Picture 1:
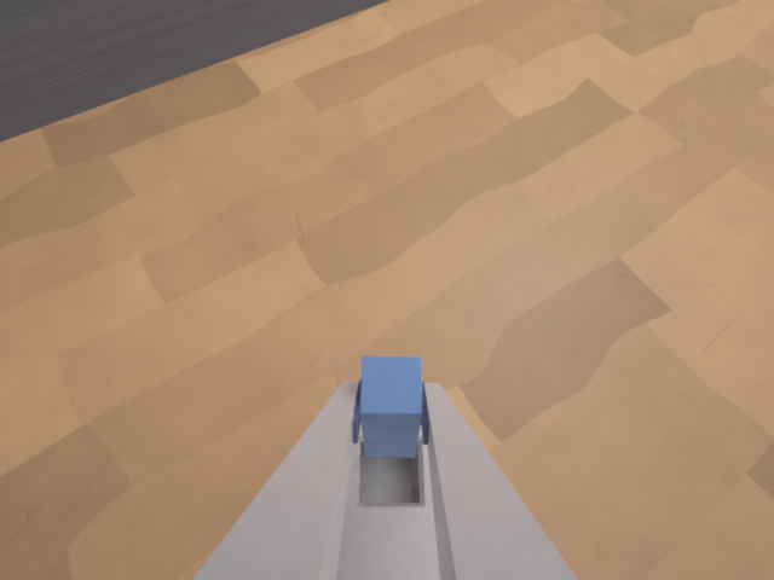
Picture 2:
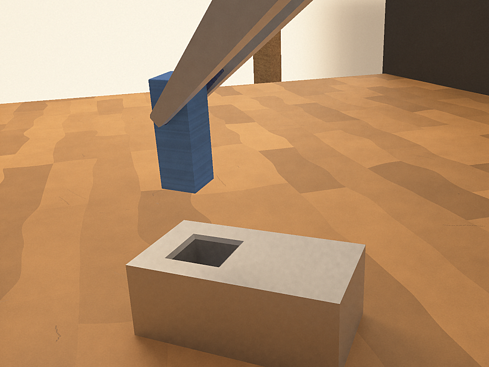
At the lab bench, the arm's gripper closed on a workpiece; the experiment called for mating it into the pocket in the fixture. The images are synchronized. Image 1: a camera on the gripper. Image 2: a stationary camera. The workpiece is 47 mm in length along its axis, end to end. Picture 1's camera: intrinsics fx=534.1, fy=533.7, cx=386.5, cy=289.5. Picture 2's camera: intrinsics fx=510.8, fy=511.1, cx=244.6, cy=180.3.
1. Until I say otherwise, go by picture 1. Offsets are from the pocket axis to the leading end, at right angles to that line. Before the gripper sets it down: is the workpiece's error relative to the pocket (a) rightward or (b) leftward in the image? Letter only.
b
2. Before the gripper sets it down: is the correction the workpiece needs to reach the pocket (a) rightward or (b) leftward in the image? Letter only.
a
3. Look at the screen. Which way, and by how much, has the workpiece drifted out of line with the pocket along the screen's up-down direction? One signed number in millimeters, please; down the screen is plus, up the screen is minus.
-5.0 mm
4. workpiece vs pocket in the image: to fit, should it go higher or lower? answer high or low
low
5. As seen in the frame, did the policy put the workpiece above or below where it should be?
Above
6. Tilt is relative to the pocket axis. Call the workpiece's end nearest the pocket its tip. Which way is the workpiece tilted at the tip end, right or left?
Right
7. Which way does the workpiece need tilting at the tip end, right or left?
Left
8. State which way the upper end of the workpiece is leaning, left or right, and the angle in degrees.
Left, 4 degrees
